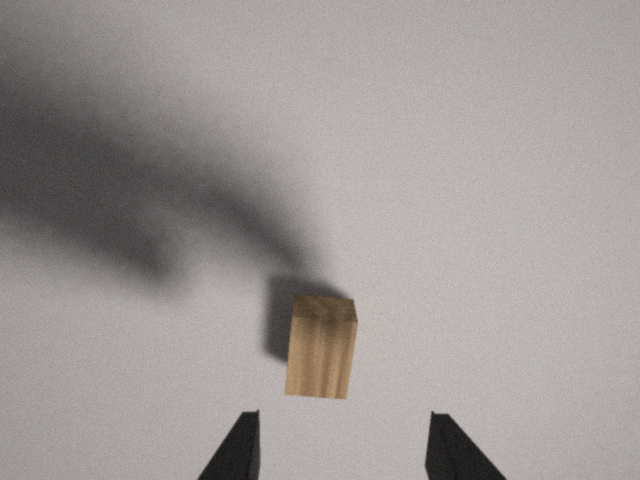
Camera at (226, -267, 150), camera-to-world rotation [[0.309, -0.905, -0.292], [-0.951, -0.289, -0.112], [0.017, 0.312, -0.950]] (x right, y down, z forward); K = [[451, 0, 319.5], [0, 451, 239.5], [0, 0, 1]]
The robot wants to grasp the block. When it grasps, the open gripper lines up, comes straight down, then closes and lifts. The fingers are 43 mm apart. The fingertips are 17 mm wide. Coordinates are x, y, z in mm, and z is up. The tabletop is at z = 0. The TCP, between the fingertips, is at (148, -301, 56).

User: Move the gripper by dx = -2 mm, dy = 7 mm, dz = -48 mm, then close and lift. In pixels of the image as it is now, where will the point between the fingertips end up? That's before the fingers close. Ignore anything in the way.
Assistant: (315, 339)

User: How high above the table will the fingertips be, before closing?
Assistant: 8 mm

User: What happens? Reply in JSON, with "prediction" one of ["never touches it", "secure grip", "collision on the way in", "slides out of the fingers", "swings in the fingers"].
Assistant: {"prediction": "secure grip"}
